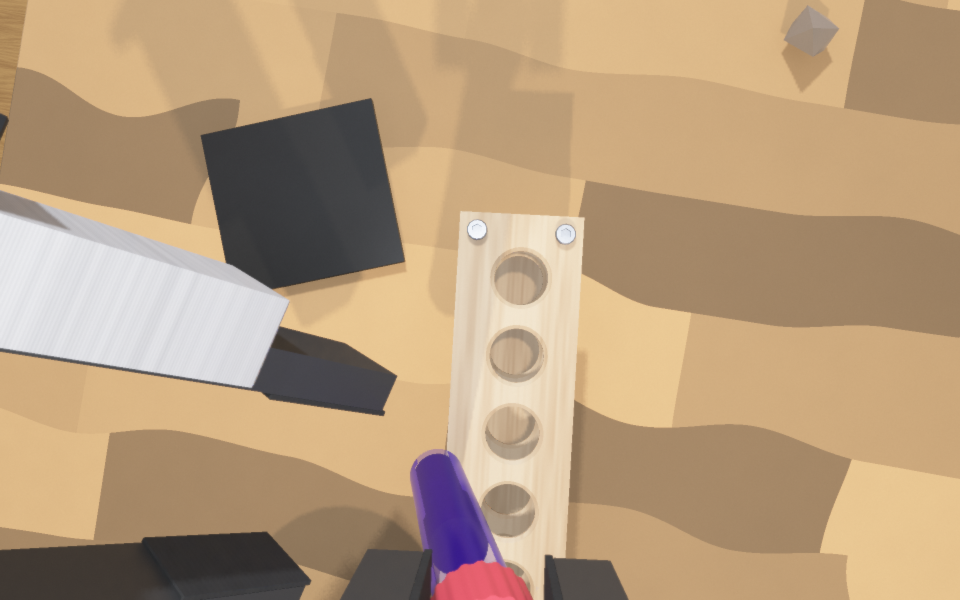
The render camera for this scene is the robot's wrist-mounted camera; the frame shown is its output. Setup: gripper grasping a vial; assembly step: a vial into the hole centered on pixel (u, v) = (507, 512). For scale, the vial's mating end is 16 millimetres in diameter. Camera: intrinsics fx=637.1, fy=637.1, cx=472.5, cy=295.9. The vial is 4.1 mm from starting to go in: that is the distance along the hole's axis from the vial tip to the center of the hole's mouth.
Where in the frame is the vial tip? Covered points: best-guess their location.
[436, 473]
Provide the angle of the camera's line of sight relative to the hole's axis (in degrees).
18.3°
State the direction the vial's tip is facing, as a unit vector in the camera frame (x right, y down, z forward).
[-0.16, -0.07, 0.98]
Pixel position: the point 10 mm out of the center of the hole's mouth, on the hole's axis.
[508, 523]
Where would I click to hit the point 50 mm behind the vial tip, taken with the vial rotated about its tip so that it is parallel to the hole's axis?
[414, 535]
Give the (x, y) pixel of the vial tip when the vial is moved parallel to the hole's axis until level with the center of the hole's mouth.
[437, 470]
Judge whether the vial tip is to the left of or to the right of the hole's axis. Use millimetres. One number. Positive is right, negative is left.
-23.0
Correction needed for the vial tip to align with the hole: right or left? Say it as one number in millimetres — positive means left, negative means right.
-23.0
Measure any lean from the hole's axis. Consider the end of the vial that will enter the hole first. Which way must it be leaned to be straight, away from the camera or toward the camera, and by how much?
Away from the camera, 2.7°
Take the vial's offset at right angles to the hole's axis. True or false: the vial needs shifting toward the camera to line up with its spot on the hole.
False
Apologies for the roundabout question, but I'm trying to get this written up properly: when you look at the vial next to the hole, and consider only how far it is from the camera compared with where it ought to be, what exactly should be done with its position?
Move it farther from the camera
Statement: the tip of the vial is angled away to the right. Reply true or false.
false
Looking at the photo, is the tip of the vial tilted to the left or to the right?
To the left.
